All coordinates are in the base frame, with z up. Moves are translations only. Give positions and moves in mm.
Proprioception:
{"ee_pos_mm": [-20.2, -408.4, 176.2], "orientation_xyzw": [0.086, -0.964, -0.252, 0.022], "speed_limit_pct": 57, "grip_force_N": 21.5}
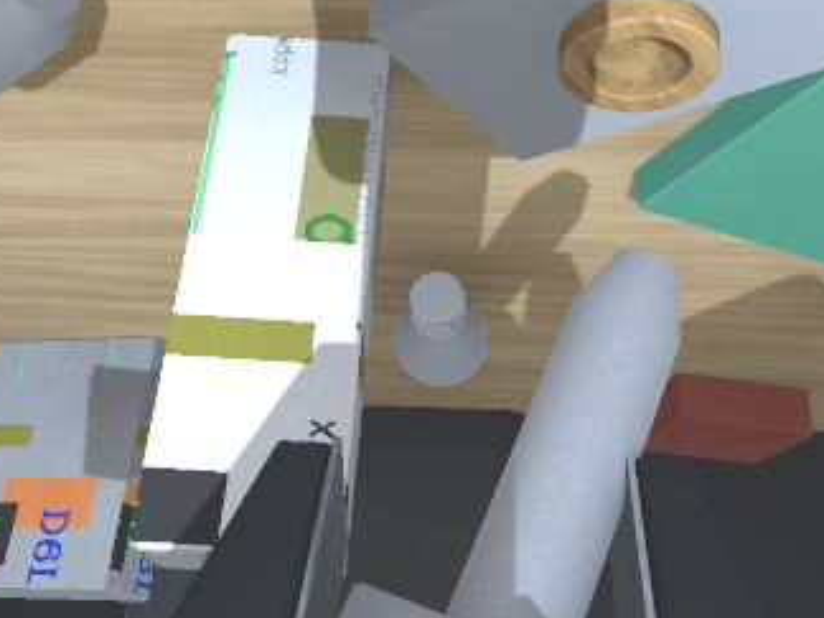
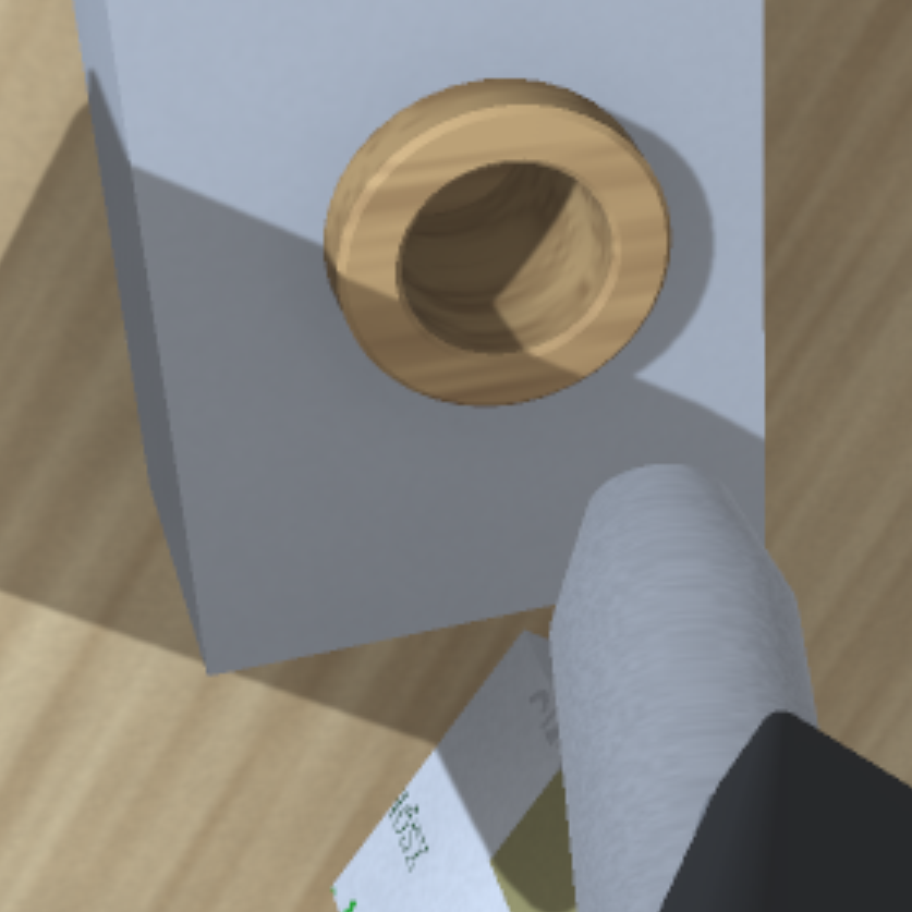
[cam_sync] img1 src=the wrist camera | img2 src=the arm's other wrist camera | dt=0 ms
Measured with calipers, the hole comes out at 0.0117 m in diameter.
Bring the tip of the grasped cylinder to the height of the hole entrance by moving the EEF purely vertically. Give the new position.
[-20.2, -408.4, 151.6]
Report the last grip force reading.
21.5 N
